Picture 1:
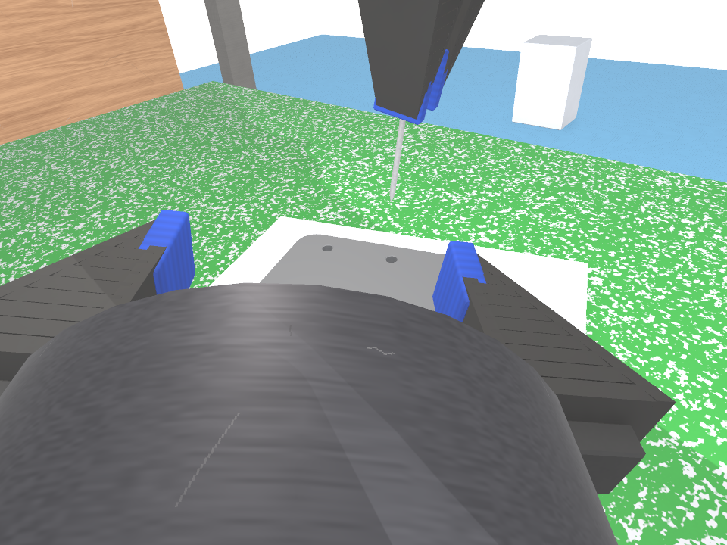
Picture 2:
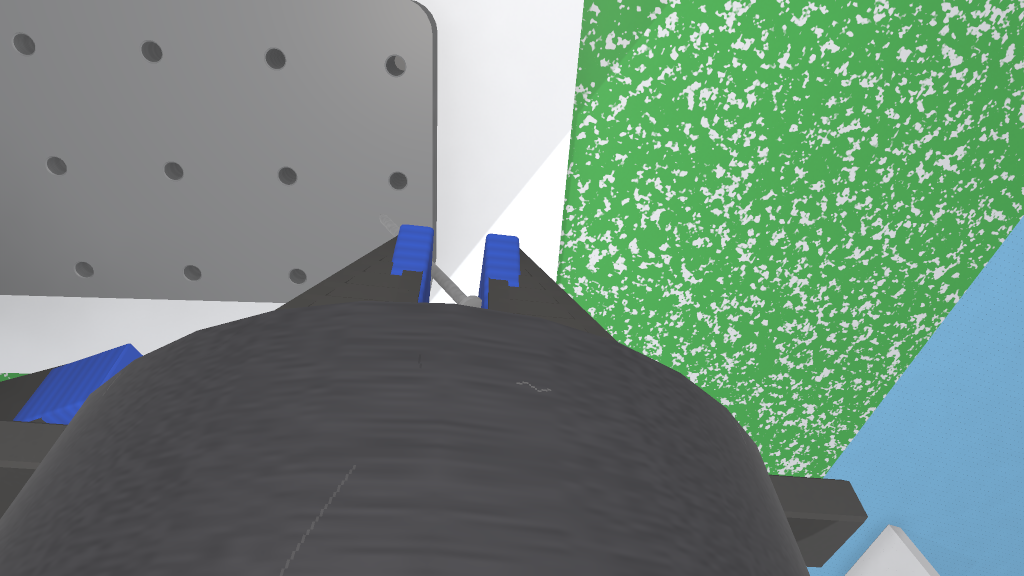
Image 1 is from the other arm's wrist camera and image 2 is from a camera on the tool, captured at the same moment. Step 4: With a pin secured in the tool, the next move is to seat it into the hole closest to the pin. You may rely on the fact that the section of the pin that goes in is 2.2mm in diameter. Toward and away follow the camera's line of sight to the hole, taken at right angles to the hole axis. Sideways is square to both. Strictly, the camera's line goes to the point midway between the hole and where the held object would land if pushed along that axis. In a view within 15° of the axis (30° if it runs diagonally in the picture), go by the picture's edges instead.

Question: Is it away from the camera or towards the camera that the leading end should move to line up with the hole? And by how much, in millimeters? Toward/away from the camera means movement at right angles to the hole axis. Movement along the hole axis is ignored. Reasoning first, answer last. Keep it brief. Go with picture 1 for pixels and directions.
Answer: Picture 1: leading end at (391, 202), hole at (391, 258)
Picture 2: leading end at (380, 214), hole at (398, 181)
Let g be the gap along the axis, d the offset away from picture 1's camera, and s the offset to the right in picture 1
s ≈ 0.6 mm
In picture 1 it looks 21.6 mm out along the axis: 0.82 g + 0.58 d = 21.6
In picture 2 it looks 8.8 mm out along the axis: 0.28 g - 0.69 d + 0.67 s = 8.8
Solving: g = 27.2 mm, d = -1.2 mm
Answer: Away, 1.2 mm
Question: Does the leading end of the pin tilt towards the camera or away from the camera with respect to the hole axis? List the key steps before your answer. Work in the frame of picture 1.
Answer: If it were straight, the pin would be seen about 62° from end-on
It's seen about 86° from end-on
Its tail end leans 86 - 62 = 24° away from the camera, so its leading end points towards the camera
Answer: Towards
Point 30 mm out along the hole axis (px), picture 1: (389, 194)
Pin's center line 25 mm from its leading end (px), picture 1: (400, 134)
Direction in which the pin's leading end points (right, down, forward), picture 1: [-0.13, 0.97, 0.23]
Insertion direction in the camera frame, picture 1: [0.07, 0.80, 0.60]
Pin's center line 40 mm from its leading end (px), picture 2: (448, 286)
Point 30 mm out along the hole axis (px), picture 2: (381, 214)
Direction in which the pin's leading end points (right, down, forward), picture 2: [-0.48, -0.42, 0.77]
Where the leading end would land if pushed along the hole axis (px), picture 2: (395, 184)
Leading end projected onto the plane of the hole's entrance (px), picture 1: (393, 260)
